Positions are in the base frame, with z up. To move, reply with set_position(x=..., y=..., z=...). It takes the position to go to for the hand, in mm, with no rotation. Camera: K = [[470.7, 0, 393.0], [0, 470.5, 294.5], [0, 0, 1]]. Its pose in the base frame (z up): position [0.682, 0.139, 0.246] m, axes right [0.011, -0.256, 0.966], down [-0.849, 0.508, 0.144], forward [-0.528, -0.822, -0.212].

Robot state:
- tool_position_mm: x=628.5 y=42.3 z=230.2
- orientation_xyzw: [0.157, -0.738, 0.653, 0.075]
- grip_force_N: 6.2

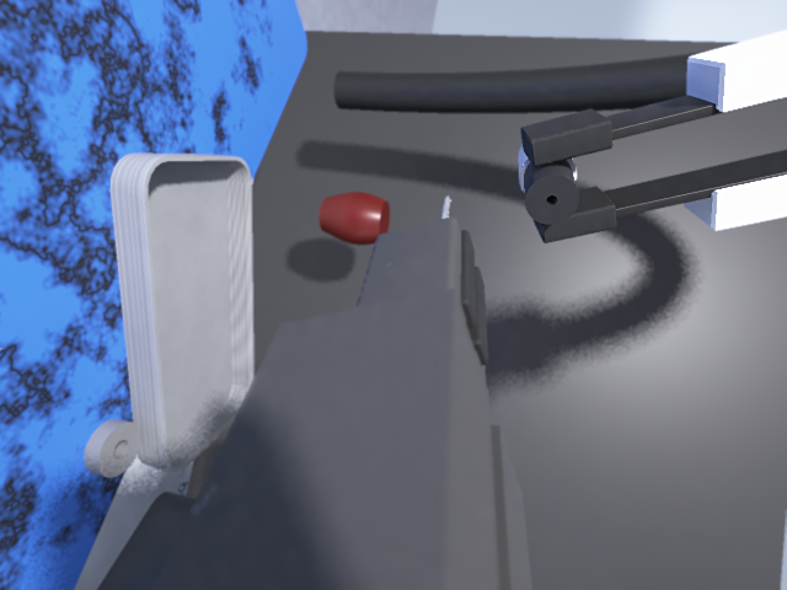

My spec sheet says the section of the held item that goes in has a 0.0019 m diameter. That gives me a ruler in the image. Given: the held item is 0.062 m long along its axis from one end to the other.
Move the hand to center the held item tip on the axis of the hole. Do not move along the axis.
set_position(x=623.6, y=40.6, z=261.4)

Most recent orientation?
[0.157, -0.738, 0.653, 0.075]
